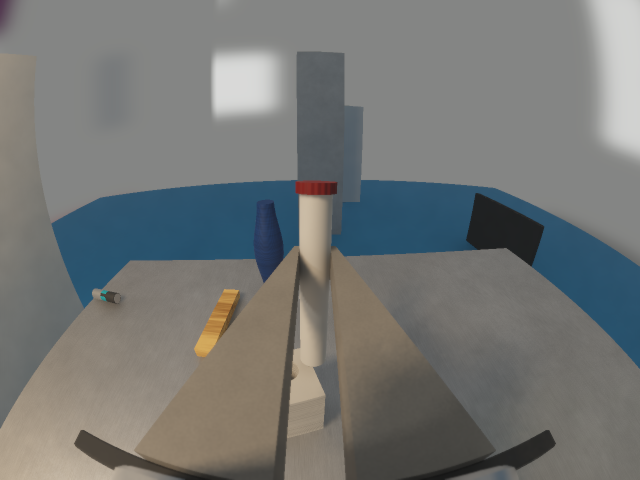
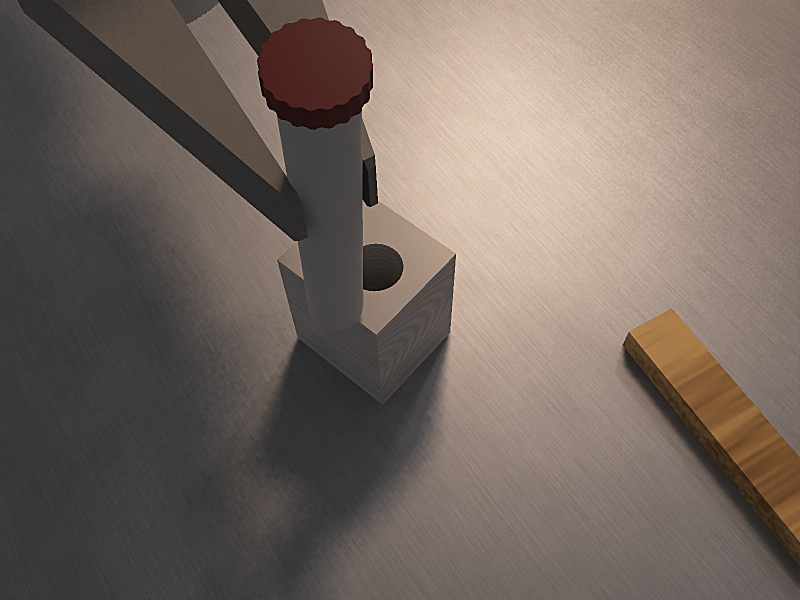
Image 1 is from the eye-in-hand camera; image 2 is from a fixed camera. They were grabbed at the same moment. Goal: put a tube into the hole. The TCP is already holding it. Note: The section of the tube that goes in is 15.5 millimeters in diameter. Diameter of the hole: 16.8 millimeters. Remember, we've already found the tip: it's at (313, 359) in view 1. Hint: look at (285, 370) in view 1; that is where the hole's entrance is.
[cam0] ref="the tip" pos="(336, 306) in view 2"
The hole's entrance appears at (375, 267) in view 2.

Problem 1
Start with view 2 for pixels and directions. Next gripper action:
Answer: Swing the tube's top 2 deg left and 8 deg away from the camera, pivoting on its tip. Move the tube 12.6 mm right and 13.4 mm away from the camera. Then slide it straight in.
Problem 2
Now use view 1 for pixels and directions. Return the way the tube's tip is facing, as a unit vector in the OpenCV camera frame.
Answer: [-0.02, 0.96, 0.29]
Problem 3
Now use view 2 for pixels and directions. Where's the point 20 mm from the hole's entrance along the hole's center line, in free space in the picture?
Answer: (372, 227)
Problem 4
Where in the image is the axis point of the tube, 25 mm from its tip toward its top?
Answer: (332, 268)
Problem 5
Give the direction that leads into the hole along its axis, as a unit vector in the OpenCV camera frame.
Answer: [0.01, 0.50, 0.86]
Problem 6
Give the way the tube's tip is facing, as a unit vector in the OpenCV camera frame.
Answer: [-0.04, 0.39, 0.92]
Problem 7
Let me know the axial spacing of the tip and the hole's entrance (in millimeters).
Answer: 2.7
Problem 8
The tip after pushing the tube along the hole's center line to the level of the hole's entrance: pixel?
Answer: (336, 310)
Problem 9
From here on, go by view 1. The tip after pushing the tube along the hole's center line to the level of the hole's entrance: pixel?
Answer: (313, 361)
